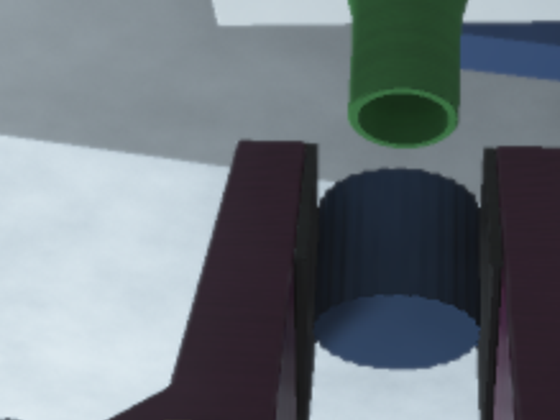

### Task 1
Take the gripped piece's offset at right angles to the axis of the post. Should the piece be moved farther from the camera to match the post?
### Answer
No
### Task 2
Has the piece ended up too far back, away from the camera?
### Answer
Yes
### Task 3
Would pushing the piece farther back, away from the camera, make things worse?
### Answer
Yes
